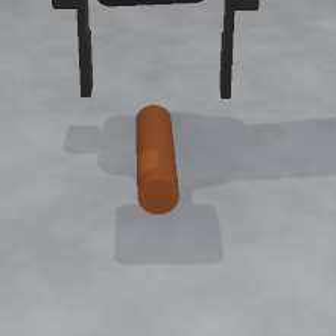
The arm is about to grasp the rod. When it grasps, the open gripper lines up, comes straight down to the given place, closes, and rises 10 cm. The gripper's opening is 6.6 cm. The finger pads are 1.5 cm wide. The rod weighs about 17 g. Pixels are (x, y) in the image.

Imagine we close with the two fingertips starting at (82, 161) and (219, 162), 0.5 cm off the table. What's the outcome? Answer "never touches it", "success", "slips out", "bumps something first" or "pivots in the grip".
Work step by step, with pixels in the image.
Way in: clear.
The fingers overlap it by 1.3 cm from their tips.
Width at the pads: 1.8 cm
Once gripped, the pads press on it head-on.
Weight: about 17 g
Center of mass: (155, 155), 0.2 cm horizontally from the middle of where it's gripped
The pads can hold that.
Answer: success
